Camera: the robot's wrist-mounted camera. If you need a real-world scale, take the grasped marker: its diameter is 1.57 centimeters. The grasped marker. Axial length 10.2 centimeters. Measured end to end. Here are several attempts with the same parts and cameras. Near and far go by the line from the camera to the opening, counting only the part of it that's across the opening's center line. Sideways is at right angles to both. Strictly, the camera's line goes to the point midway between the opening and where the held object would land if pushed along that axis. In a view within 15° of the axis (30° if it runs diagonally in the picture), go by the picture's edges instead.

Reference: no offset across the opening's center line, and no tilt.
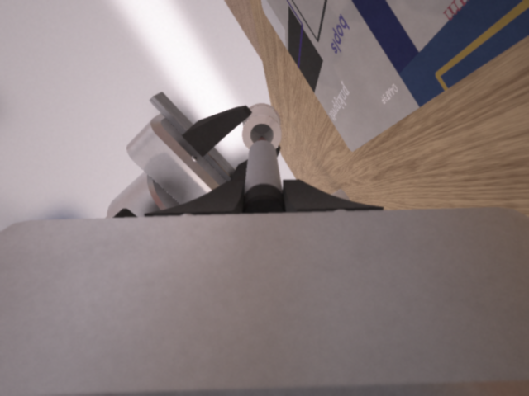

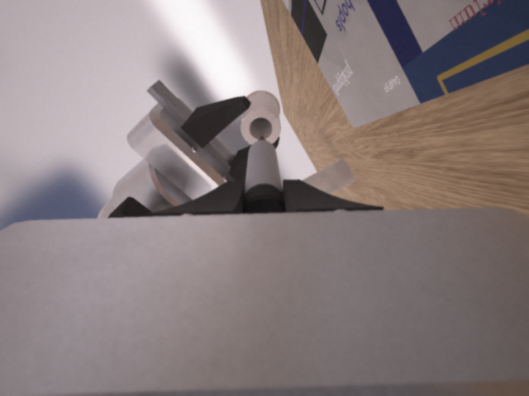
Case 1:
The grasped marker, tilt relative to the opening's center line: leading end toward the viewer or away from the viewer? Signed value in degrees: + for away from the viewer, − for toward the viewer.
9
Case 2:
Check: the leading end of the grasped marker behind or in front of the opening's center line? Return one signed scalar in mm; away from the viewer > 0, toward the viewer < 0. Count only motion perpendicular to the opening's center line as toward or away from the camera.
3
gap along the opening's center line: 8 mm

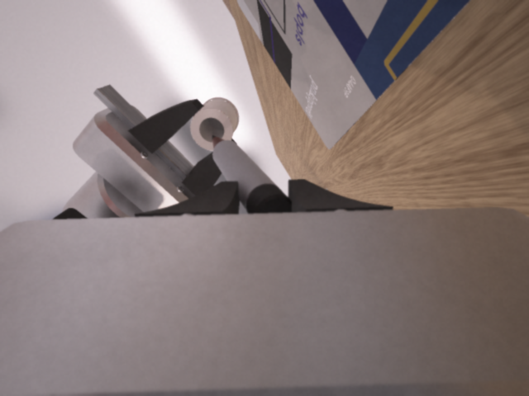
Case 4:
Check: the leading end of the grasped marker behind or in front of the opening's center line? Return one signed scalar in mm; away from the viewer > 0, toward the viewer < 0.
3
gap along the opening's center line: 1 mm

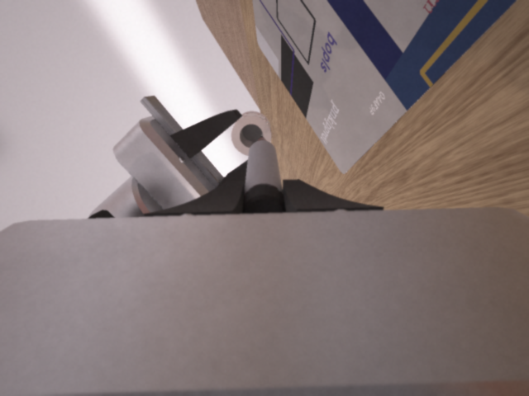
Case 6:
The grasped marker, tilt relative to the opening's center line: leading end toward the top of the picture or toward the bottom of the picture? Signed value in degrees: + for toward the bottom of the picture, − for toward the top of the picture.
-9
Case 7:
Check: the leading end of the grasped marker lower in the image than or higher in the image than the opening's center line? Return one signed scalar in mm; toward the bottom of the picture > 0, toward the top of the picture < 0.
0
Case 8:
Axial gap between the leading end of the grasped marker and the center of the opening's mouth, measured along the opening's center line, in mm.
Hard to tell from nearly end-on: probably 0 to 15 mm. A look from the side would help.

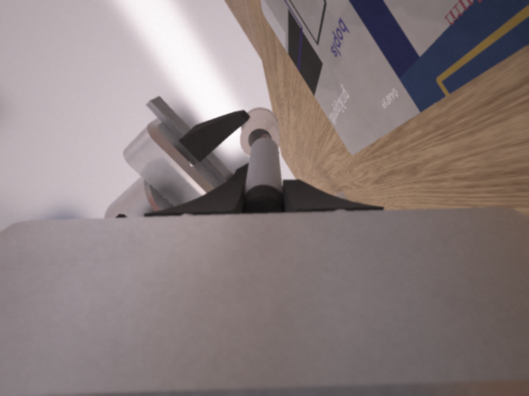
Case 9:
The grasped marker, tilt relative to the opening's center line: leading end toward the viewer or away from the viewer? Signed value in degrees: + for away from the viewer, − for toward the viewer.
-2
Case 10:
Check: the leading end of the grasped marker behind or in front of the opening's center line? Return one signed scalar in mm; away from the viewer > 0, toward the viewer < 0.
-5
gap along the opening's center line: 0 mm

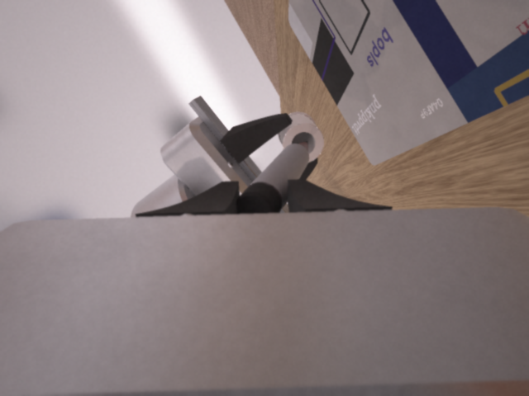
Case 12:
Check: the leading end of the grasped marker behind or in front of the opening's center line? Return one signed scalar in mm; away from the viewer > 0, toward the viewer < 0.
-1
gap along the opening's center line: 2 mm

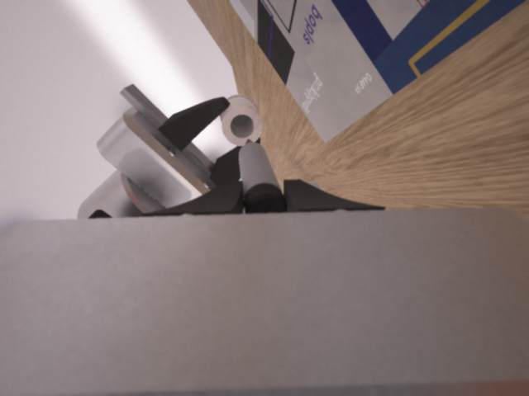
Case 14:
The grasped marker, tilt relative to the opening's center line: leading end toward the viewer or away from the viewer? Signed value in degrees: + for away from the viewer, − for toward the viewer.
2
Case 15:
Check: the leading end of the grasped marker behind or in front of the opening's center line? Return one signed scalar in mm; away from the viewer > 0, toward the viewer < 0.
8
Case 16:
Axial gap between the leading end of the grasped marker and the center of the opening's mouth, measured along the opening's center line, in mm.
Hard to tell from nearly end-on: probably 0 to 18 mm. A look from the side would help.
